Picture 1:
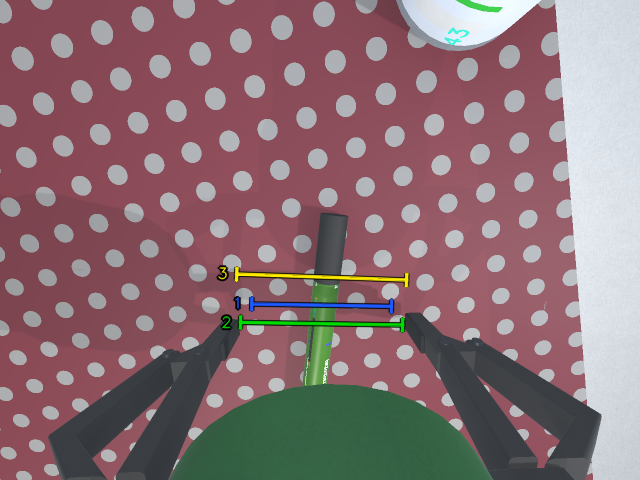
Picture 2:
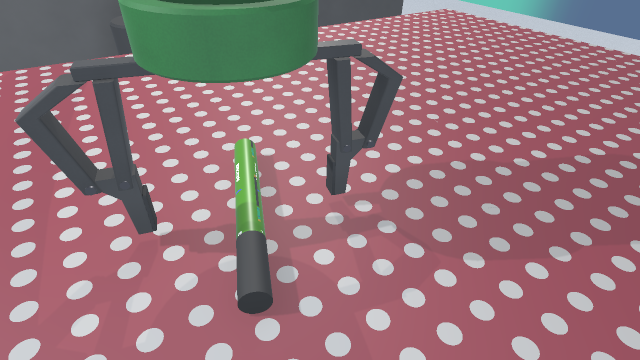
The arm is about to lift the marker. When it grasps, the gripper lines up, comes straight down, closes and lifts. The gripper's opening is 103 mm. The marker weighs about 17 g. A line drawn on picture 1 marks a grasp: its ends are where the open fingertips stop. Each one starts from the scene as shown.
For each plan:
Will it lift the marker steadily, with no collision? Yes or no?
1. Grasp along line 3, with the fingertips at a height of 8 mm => Yes
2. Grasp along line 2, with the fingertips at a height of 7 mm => Yes
